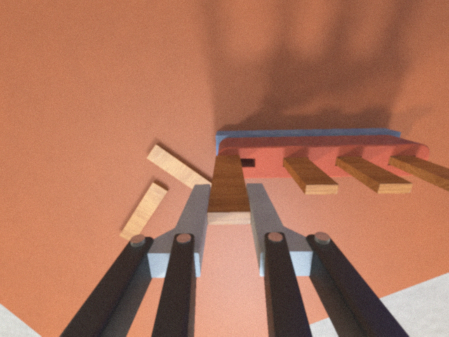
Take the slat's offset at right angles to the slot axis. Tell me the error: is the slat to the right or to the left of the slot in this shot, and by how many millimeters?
To the left, 12.1 millimeters
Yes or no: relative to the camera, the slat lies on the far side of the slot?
No
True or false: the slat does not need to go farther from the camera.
False
